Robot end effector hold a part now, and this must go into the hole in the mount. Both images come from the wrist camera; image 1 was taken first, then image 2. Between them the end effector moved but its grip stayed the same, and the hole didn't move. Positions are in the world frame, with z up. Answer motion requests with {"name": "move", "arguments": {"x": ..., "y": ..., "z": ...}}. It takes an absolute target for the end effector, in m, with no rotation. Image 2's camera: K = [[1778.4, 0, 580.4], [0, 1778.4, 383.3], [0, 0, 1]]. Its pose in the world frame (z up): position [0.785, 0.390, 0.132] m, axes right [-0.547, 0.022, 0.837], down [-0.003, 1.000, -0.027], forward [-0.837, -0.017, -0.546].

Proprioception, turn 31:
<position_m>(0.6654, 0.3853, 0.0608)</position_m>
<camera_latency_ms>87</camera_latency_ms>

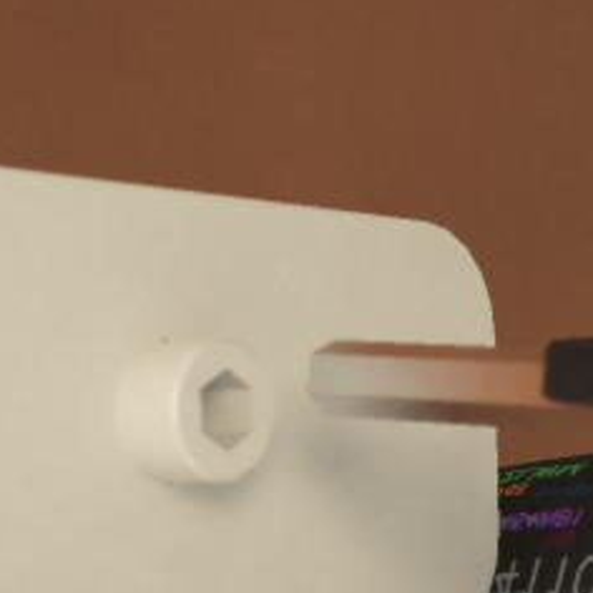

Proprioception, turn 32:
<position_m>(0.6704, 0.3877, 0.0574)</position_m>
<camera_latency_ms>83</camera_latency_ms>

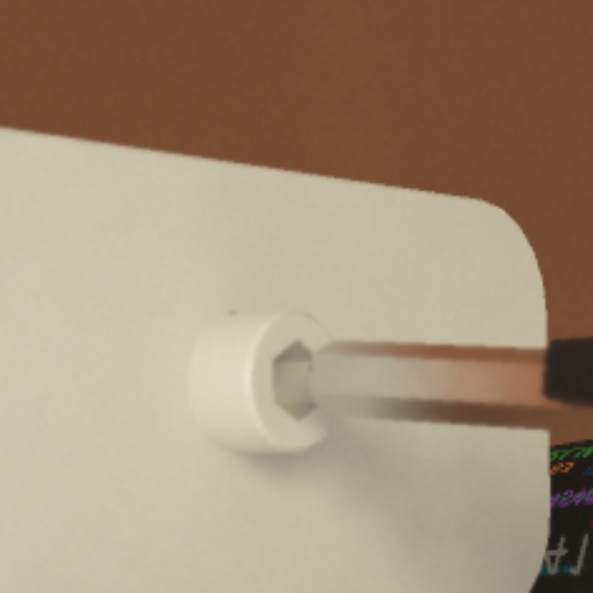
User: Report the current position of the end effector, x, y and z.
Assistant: (0.6704, 0.3877, 0.0574)

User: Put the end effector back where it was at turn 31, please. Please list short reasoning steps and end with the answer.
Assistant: Now at (0.6704, 0.3877, 0.0574)
Move by (-0.0050, -0.0024, 0.0034)
x: 0.6704 - 0.0050 = 0.6654
y: 0.3877 - 0.0024 = 0.3853
z: 0.0574 + 0.0034 = 0.0608
So: {"name": "move", "arguments": {"x": 0.6654, "y": 0.3853, "z": 0.0608}}

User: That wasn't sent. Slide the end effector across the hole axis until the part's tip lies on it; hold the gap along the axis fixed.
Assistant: {"name": "move", "arguments": {"x": 0.6698, "y": 0.3879, "z": 0.0574}}
